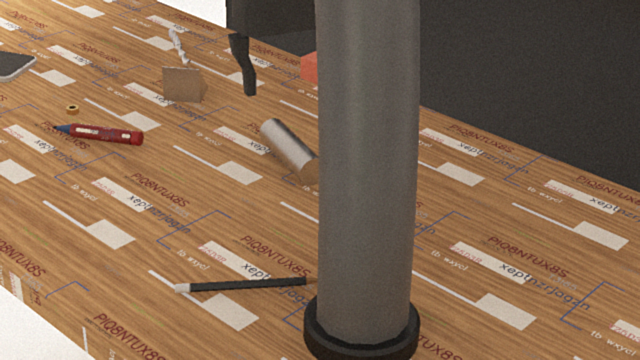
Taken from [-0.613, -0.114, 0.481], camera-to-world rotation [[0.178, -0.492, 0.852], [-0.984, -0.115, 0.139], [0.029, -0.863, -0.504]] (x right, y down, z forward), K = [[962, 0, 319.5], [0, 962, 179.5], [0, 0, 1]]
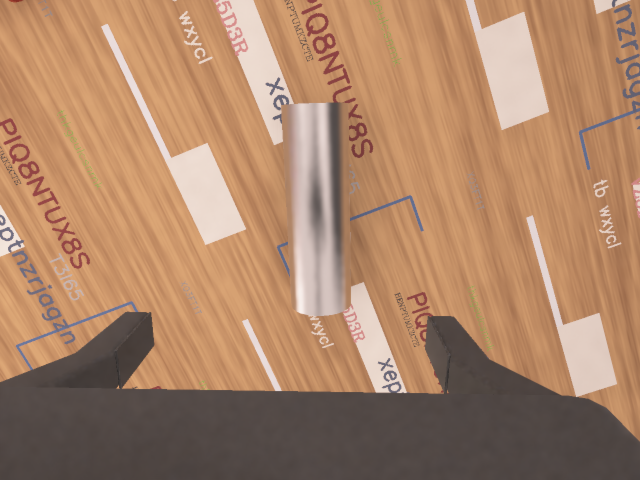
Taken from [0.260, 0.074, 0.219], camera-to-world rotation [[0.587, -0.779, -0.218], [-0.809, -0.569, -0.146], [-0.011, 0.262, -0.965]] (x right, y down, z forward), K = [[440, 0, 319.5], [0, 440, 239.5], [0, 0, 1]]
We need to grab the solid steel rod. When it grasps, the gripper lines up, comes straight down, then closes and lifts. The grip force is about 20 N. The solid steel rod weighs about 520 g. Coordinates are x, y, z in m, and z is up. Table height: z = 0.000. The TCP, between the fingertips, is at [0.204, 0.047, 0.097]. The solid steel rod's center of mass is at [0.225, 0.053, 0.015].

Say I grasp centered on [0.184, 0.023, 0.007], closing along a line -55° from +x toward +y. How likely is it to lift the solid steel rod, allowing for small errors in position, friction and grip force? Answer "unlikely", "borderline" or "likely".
borderline
